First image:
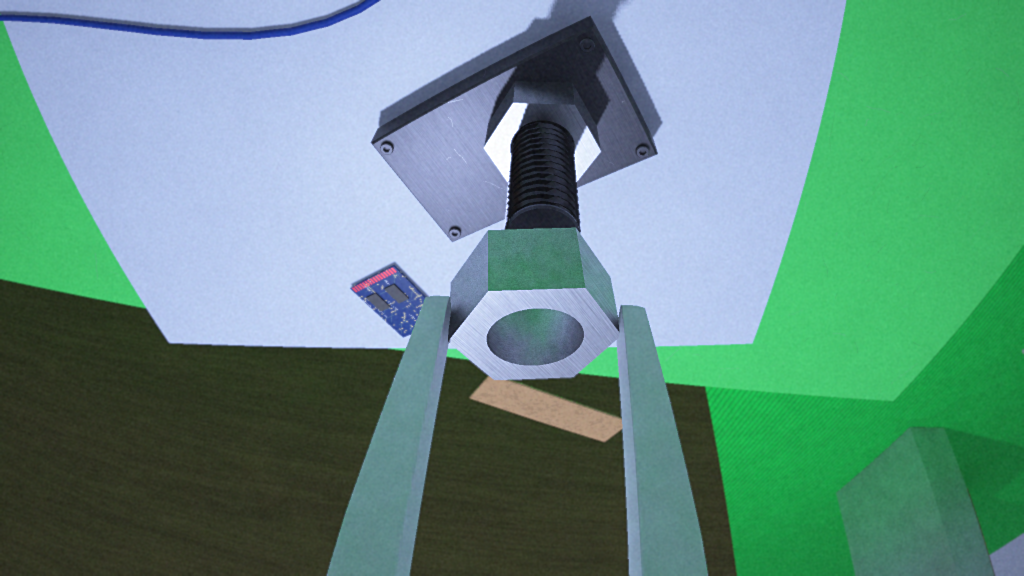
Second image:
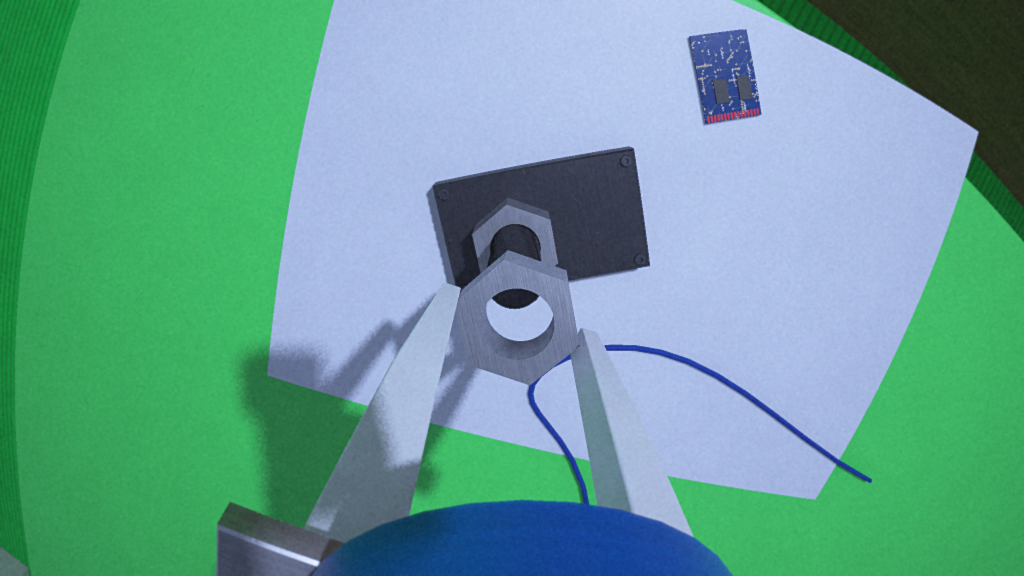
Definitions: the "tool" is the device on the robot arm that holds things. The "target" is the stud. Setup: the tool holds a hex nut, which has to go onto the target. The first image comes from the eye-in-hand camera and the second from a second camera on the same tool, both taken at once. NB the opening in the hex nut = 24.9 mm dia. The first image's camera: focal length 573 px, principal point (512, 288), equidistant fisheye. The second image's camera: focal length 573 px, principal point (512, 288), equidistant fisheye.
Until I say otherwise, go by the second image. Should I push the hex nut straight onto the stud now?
Not yet. Tilt the hex nut's back end 3 deg to the right and 6 deg away from the viewer, pivoting on its leading end. Move the hex nut 2.3 mm to the left and 3.0 mm toward the viewer. Then guide it straight on.
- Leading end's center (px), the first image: (531, 278)
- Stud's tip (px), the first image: (542, 236)
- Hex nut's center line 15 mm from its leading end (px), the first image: (534, 322)
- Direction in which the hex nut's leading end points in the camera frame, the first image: [-0.03, -0.76, 0.65]
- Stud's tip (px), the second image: (514, 282)
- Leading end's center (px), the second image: (519, 308)
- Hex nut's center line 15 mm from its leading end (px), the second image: (517, 320)
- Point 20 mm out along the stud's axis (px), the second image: (513, 300)
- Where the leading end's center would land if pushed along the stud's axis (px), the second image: (519, 290)
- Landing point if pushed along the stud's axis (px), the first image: (532, 231)

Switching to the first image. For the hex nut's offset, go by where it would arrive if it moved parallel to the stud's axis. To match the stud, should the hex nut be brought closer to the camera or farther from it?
Farther

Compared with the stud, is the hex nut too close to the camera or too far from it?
Too close

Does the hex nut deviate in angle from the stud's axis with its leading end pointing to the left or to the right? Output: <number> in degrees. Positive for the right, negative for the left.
-4

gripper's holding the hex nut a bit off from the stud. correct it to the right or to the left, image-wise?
to the right
